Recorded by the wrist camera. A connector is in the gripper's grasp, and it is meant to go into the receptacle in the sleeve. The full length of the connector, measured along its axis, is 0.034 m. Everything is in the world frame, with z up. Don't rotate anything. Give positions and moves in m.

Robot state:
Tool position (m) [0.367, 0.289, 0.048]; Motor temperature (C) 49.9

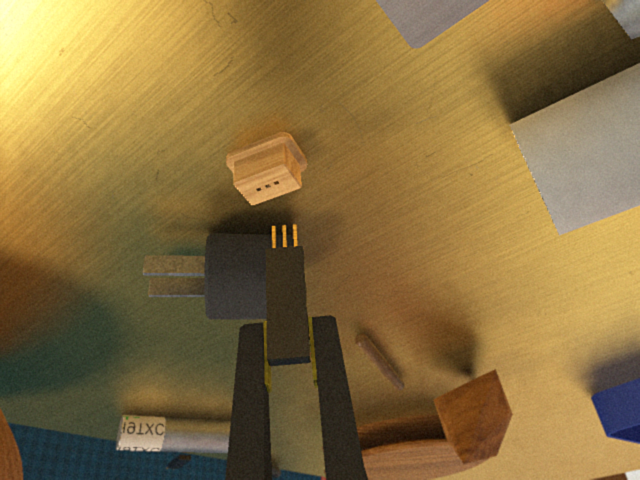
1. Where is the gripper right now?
[0.367, 0.289, 0.048]

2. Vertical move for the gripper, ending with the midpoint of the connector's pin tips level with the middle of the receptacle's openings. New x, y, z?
[0.367, 0.289, 0.034]
